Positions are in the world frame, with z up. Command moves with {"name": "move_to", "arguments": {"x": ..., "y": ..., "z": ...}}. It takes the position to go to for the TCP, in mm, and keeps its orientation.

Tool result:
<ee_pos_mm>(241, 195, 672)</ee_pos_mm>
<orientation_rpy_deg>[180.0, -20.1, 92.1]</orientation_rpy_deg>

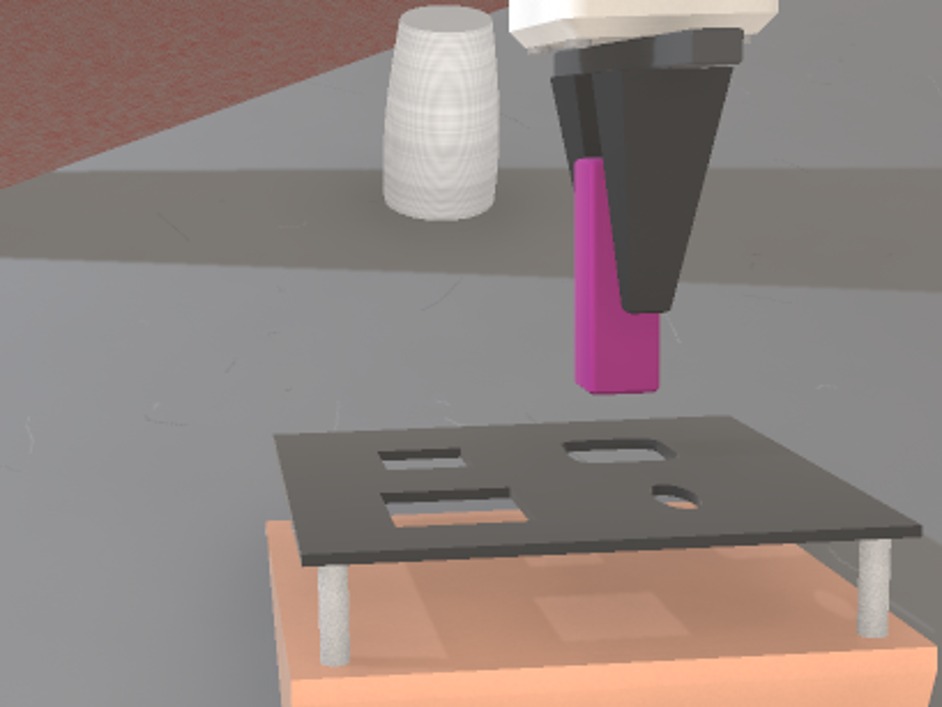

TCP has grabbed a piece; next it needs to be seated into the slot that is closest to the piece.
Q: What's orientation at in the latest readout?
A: [180.0, -20.1, 92.1]
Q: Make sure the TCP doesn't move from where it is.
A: {"name": "move_to", "arguments": {"x": 241, "y": 195, "z": 672}}
